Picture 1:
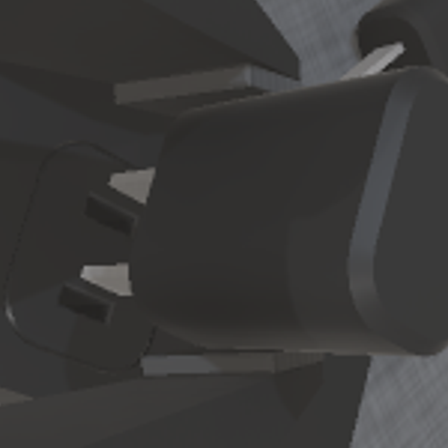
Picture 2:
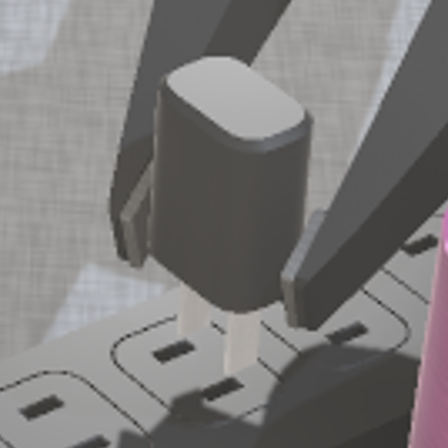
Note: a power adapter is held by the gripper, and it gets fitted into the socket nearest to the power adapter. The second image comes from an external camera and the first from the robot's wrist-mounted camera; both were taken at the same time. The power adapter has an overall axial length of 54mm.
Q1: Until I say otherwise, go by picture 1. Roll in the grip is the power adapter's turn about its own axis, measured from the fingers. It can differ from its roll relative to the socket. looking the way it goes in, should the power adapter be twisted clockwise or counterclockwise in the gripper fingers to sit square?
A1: counterclockwise

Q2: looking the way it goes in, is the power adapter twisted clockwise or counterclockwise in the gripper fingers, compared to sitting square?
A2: clockwise

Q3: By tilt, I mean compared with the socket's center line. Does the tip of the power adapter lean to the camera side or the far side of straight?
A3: It leans to the camera side, by 1.7°.

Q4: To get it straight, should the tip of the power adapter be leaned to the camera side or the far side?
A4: Lean it 1.7° to the far side.

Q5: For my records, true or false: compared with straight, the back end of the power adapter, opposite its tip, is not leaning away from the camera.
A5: False

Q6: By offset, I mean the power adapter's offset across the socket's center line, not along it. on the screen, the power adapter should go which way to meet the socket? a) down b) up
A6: a

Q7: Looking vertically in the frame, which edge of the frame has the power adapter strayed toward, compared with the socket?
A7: The top edge
